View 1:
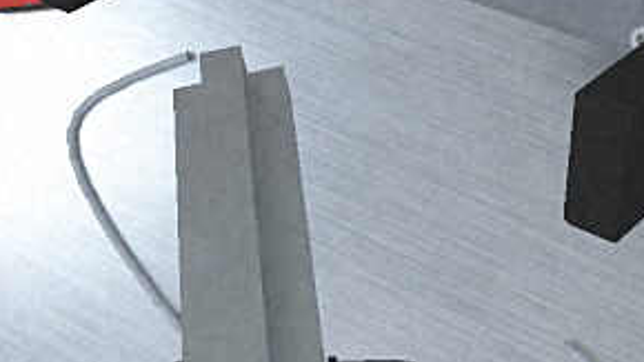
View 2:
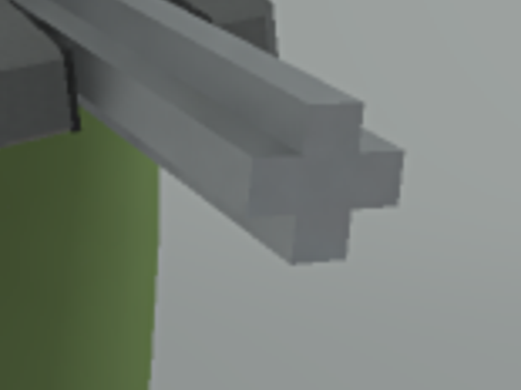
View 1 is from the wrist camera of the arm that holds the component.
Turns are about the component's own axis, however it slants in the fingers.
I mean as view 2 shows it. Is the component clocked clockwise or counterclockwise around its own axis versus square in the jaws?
clockwise

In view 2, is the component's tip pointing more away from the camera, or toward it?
toward

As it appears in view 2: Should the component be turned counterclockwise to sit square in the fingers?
yes
